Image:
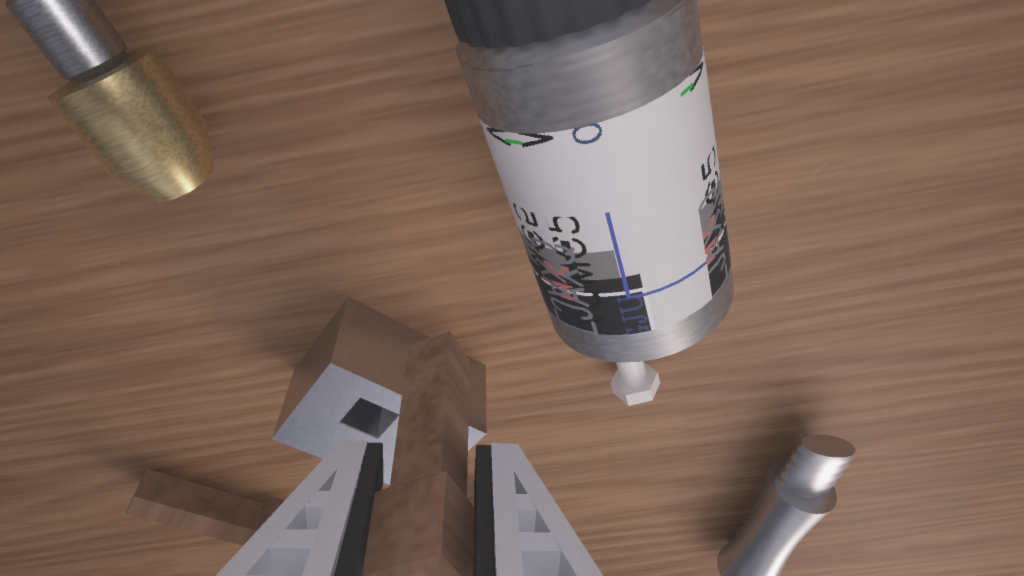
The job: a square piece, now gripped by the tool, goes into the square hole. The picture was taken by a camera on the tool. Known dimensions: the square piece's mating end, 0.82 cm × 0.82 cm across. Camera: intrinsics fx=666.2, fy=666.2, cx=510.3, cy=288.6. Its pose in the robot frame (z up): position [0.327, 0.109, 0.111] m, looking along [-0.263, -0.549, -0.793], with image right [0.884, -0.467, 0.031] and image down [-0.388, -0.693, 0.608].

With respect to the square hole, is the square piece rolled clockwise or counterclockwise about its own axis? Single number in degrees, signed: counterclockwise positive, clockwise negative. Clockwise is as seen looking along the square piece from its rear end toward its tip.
-31

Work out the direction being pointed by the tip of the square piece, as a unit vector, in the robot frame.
[0.00, 0.00, -1.00]
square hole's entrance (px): [368, 418]

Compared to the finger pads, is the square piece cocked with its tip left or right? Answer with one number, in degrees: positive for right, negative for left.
0

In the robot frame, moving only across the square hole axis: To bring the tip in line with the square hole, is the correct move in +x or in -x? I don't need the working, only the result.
-x

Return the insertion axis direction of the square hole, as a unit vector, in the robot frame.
[0.00, 0.00, -1.00]

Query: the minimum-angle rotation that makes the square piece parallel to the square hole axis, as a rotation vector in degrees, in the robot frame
[0, 0, 0]

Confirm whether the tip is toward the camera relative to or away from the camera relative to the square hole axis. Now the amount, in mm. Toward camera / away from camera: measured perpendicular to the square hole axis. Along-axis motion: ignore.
toward, 22.1 mm

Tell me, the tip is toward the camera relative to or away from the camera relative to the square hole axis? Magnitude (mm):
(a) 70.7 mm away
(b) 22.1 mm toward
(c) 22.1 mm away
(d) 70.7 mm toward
b

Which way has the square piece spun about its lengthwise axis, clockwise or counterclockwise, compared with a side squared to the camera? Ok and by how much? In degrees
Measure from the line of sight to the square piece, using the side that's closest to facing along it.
counterclockwise, 30°
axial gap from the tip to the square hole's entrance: 2.1 mm
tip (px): [439, 352]
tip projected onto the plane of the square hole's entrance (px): [440, 344]

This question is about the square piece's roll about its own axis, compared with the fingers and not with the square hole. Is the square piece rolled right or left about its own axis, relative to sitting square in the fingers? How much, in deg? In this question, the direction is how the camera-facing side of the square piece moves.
left, 27°
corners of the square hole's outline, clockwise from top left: [360, 398], [398, 415], [377, 438], [339, 422]
